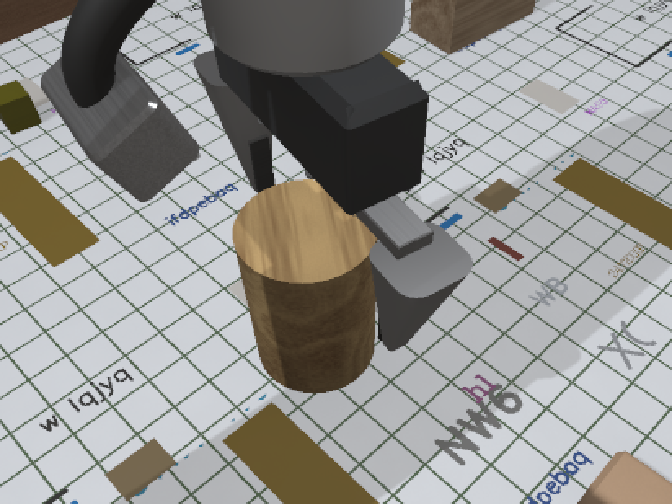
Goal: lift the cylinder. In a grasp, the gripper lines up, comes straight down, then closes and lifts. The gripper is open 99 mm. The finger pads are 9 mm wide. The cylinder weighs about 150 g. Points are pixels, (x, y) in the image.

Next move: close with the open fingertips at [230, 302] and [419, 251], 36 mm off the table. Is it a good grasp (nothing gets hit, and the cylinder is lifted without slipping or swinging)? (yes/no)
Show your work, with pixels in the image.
Way in: clear.
The fingers overlap it by 48 mm from their tips.
Width at the pads: 57 mm
Once gripped, the pads press on it about 20° from head-on.
Weight: about 150 g
Center of mass: [311, 292], 12 mm horizontally from the middle of where it's gripped
The pads can hold that.
Answer: yes
